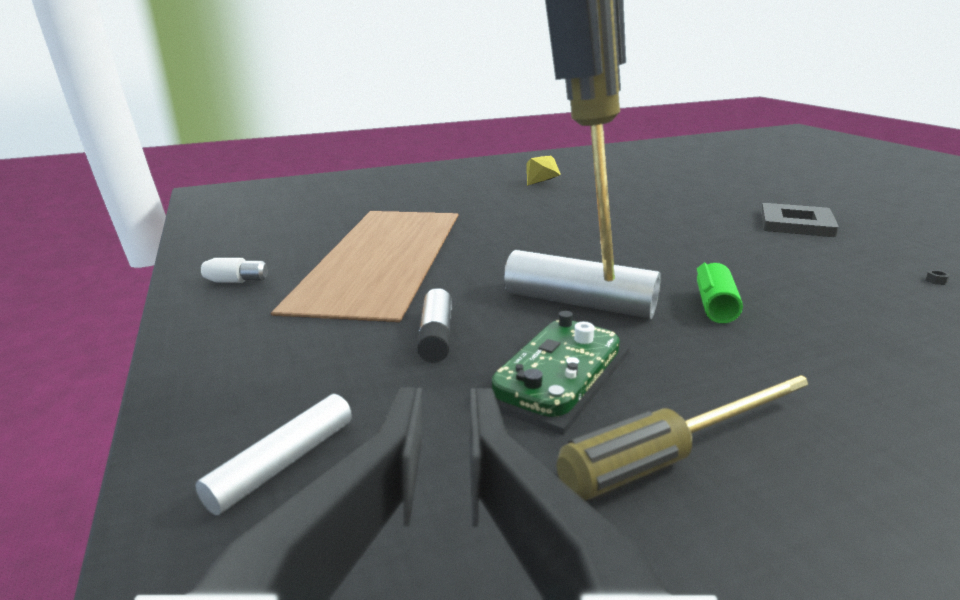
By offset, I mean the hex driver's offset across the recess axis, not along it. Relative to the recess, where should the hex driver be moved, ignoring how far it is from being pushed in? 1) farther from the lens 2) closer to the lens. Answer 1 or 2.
1

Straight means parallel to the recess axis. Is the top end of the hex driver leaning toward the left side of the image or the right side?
Left side

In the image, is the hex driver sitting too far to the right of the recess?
Yes
